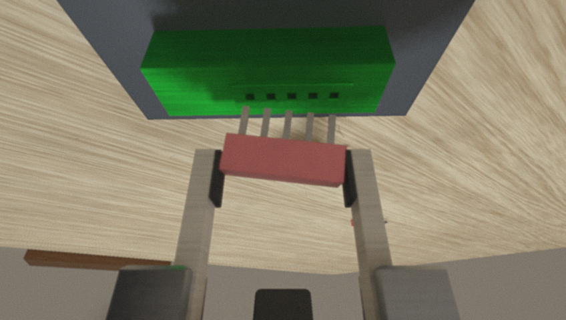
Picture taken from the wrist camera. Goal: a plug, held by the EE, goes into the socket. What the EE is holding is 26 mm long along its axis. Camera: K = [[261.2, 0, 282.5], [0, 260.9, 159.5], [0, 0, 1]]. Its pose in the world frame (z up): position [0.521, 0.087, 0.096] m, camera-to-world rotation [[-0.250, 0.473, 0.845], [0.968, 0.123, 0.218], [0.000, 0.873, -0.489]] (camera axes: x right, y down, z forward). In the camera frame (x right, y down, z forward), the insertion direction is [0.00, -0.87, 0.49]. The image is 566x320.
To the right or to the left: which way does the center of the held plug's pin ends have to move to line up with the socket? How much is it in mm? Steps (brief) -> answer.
Leading end at (289, 111), socket at (291, 97)
Gap along the axis ≈ 6.2 mm
Pushed straight in, it lands at (288, 99)
Its miss has a component of 2.8 px to the left
Scale that way ≈ 2.63 px/mm
Offset = 2.8 / 2.63 = 1.1 mm
So: Right, 1.1 mm
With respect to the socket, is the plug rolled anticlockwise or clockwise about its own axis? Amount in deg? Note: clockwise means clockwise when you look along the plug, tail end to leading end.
Clockwise, 1°
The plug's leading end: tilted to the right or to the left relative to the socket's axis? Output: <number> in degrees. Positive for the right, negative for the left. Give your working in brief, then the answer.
Leading end at (289, 111)
20 mm back along its center line: (282, 163)
If it were straight, that would be at (289, 158)
The difference has a component of 7.3 px to the left
At about 2.93 px/mm, that's 7.3 / 2.93 = 2.5 mm
Its tail end leans asin(2.5 / 20) = 7° that way, so its leading end points to the right
So: 7
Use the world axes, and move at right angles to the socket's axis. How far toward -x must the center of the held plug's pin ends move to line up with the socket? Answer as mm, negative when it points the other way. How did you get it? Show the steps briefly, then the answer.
Move to the right ≈ 1.0 mm, along [-0.29, 0.96, 0.00]
Move away from the viewer ≈ -1.2 mm, along [0.96, 0.29, 0.00]
x: 1.0 × -0.29 + -1.2 × 0.96 = -1.4 mm
So: 1.4
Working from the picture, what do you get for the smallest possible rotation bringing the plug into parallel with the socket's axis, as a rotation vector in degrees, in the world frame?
[-3, -14, 0]
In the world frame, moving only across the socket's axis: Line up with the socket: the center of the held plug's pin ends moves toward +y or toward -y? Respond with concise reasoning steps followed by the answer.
Move to the right ≈ 1.0 mm, along [-0.29, 0.96, 0.00]
Move away from the viewer ≈ -1.2 mm, along [0.96, 0.29, 0.00]
y: 1.0 × 0.96 + -1.2 × 0.29 = 0.6 mm
So: +y
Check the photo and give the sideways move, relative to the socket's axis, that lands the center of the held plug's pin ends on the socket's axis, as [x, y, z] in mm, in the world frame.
[-1.4, 0.7, 0.0]
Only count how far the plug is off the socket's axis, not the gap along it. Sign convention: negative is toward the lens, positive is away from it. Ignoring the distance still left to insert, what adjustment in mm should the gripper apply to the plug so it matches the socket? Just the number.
-1.2
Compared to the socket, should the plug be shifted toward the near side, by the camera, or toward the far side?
Toward the near side, 1.2 mm.
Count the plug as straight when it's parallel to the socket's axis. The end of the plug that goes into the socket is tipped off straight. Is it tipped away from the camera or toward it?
toward
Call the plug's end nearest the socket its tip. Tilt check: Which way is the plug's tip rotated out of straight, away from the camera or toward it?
The tip is rotated 13° toward the camera.
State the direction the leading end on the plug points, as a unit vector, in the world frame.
[-0.24, 0.06, -0.97]
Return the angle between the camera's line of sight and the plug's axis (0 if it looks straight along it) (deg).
63°
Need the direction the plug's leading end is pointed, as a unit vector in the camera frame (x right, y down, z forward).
[0.12, -0.95, 0.28]
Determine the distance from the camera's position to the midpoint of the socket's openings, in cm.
10.2 cm
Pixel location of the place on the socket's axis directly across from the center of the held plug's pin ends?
(291, 109)
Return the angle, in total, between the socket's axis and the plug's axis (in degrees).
15°
